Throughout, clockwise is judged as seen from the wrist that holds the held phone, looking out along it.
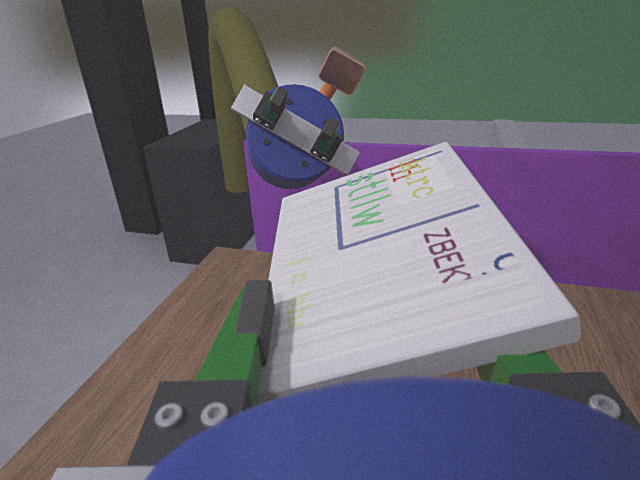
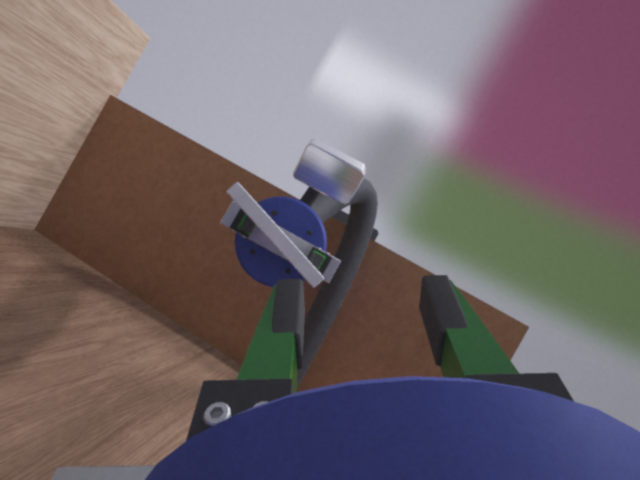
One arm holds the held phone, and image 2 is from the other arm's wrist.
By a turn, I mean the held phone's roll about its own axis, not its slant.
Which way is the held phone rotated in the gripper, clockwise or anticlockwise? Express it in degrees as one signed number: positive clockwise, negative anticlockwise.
-19
